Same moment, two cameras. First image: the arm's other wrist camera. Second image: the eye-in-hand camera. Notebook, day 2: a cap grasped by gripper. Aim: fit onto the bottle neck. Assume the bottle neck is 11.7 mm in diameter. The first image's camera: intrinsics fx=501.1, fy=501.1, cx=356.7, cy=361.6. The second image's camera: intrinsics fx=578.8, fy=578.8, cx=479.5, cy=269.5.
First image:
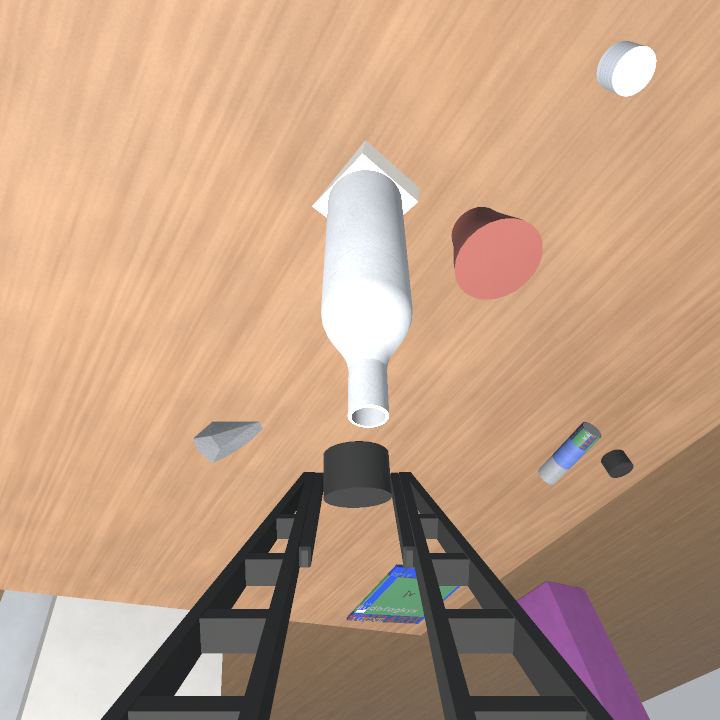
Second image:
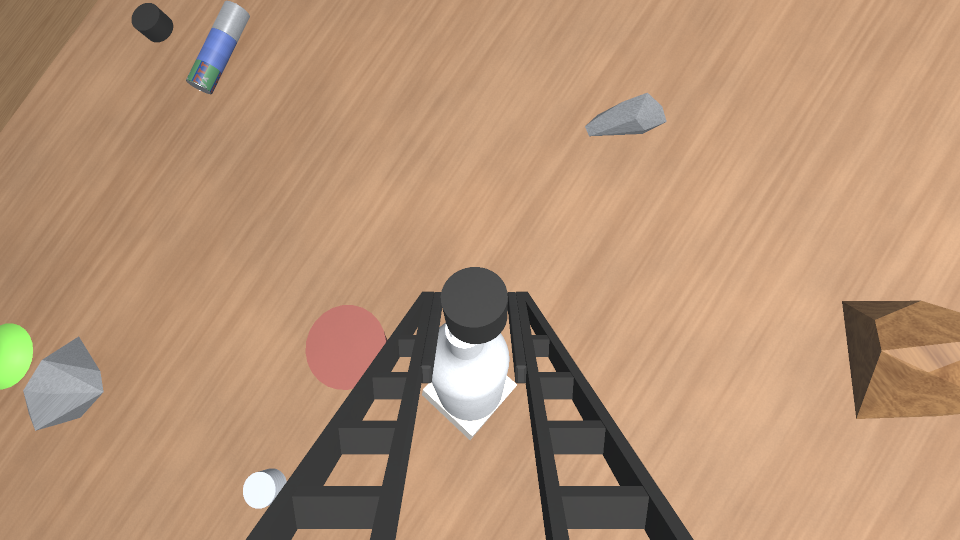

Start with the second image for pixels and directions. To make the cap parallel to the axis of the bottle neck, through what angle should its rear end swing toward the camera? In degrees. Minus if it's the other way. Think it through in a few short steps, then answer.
If it were straight, the cap would be seen about 16° from end-on
It's seen about 24° from end-on
Its rear end leans 24 - 16 = 8° away from the camera, so its leading end points toward the camera
=> 8

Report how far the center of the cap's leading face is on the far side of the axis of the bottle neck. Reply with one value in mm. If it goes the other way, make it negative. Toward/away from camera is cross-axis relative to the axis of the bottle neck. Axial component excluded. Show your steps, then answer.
The second image: leading end at (476, 315), bottle neck at (464, 328)
The first image: leading end at (355, 453), bottle neck at (368, 417)
Let g be the gap along the axis, d the offset away from the second image's camera, and s the offset to the right in the second image
s ≈ 3.6 mm
In the second image it looks 3.5 mm out along the axis: 0.26 g + 0.96 d - 0.04 s = 3.5
In the first image it looks 9.7 mm out along the axis: 0.84 g + 0.54 d + 0.02 s = 9.7
Solving: g = 10.9 mm, d = 0.8 mm
=> 0.8

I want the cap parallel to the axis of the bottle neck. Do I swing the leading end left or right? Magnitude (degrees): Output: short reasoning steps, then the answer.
Leading end at (476, 315)
10 mm back along its center line: (474, 299)
If it were straight, that would be at (476, 304)
The difference has a component of 1.2 px left
At about 3.8 px/mm, that's 1.2 / 3.8 = 0.3 mm
Its rear end leans asin(0.3 / 10) = 2° that way, so its leading end points right
=> left, 2°
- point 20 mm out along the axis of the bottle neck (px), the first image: (369, 483)
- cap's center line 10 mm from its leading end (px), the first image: (357, 490)
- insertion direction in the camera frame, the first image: [0.00, -0.77, 0.63]
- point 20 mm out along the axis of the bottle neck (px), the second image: (462, 308)
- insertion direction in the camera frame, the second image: [0.00, 0.36, 0.93]
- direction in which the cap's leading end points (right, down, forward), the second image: [0.04, 0.47, 0.88]
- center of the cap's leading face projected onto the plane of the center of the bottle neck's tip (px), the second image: (476, 325)
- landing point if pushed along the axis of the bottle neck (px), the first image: (356, 418)
